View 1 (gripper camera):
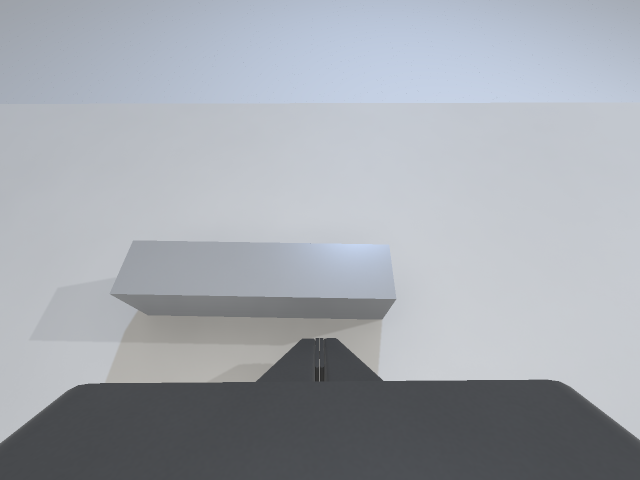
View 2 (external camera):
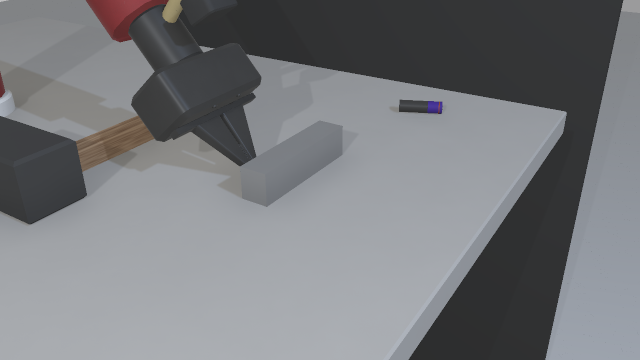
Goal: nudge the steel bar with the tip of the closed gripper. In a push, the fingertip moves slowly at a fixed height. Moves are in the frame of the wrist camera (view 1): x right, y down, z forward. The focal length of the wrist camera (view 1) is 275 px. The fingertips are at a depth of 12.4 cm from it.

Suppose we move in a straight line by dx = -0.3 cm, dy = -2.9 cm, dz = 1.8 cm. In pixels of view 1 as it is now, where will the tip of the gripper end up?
(312, 276)

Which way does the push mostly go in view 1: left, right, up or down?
up

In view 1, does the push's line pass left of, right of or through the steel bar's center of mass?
Right of it

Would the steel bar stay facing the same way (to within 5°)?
No.

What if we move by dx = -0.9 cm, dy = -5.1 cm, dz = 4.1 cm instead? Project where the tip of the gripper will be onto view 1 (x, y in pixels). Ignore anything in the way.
(303, 234)

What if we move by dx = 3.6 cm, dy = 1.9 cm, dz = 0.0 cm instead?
(398, 388)

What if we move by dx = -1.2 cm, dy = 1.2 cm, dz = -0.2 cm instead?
(291, 375)

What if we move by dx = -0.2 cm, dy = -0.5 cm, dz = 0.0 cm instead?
(316, 334)
